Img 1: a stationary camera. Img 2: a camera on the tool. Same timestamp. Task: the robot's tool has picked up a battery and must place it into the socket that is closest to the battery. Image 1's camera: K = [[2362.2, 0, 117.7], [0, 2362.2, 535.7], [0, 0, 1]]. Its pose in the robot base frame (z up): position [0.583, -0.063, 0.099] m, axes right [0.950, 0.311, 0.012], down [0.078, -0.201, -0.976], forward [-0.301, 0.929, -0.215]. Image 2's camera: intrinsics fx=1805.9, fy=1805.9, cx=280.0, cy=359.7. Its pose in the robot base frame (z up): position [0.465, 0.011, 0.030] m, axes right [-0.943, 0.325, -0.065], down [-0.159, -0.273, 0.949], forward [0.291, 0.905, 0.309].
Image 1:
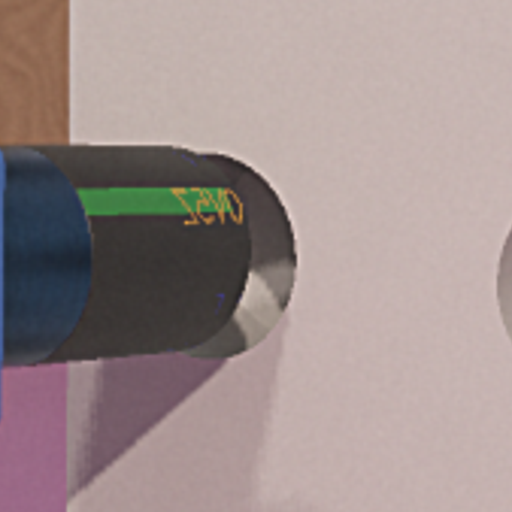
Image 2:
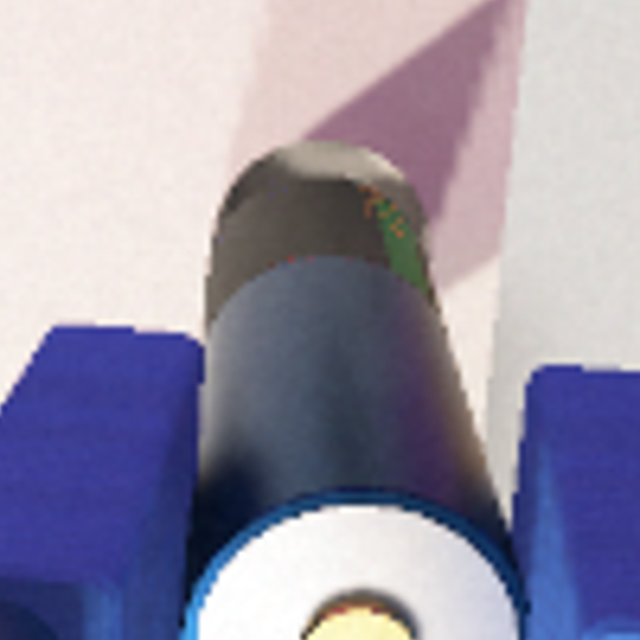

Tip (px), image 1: (169, 249)
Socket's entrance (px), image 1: (206, 256)
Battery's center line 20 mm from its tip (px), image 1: (44, 254)
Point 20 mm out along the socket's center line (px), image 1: (100, 272)
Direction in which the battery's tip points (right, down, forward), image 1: [0.62, -0.12, 0.78]
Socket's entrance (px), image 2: (321, 248)
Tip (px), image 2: (316, 280)
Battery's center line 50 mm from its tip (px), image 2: (341, 506)
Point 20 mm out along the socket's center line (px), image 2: (312, 304)
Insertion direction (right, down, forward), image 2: [0.06, -0.31, 0.95]
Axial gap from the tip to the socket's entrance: 0.74 cm
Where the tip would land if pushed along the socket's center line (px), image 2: (320, 261)
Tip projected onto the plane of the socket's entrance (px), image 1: (206, 244)

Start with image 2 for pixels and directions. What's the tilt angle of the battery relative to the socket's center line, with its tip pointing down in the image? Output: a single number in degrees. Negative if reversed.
-2.8

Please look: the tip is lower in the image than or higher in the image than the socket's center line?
Lower

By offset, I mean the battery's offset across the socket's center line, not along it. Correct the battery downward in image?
No
